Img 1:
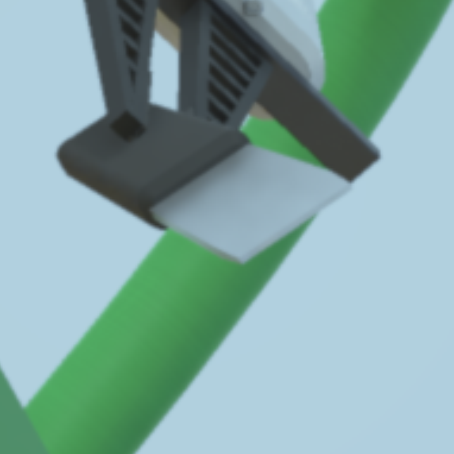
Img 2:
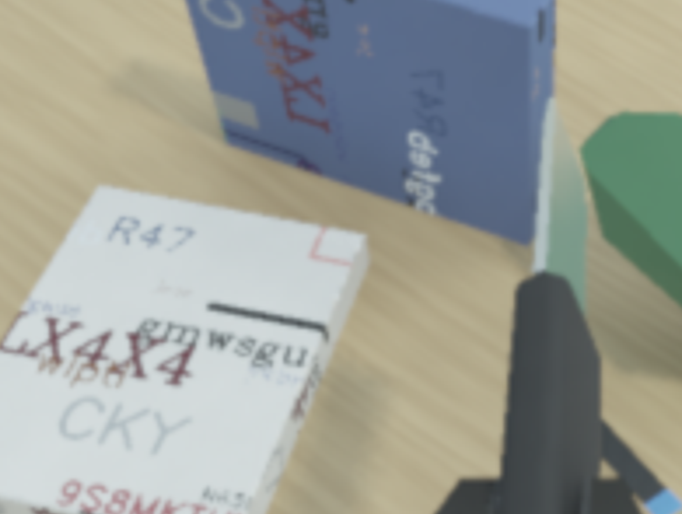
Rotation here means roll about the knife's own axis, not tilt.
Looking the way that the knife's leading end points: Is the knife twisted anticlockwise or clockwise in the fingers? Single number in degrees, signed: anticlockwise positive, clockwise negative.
16
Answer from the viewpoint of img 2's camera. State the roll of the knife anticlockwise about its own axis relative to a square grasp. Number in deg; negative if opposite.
16
